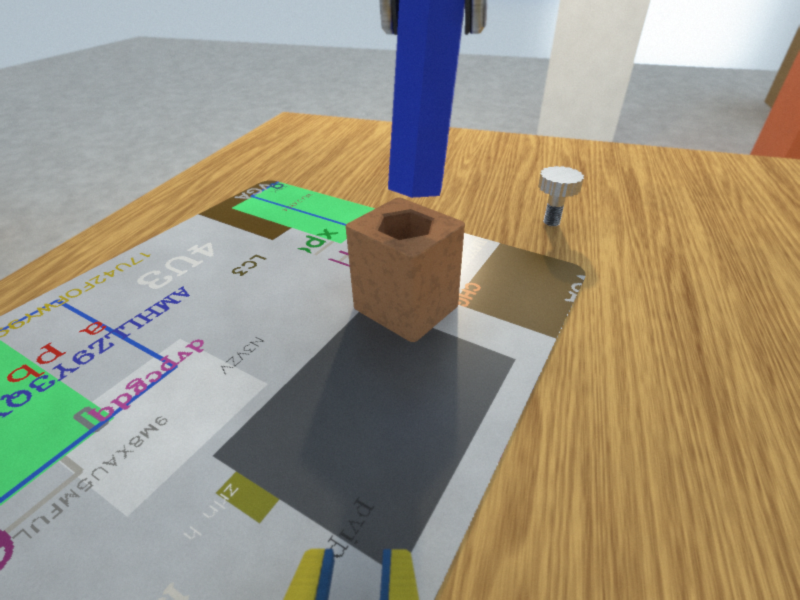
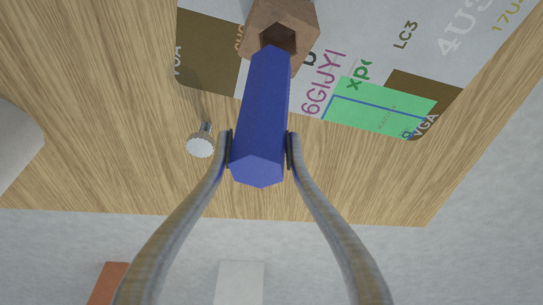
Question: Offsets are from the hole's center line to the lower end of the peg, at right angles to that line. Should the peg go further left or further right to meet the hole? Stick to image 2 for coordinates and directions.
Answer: right

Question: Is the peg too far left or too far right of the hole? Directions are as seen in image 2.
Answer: left

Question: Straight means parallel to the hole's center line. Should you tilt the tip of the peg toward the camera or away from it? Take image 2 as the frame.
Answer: away

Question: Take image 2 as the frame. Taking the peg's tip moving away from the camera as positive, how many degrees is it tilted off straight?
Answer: -7°

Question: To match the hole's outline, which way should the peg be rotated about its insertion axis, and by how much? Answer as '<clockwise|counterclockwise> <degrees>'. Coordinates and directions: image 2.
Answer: clockwise 2

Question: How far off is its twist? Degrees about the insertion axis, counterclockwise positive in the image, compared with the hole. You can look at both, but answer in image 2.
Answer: +2

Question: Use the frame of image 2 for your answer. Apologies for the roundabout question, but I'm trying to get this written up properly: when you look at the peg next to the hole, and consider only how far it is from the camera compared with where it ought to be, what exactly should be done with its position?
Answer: Move it closer to the camera

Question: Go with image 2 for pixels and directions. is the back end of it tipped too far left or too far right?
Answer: left

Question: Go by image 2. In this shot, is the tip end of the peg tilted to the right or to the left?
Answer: It's tilted to the right.

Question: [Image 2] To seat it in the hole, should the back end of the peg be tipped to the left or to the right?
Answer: right
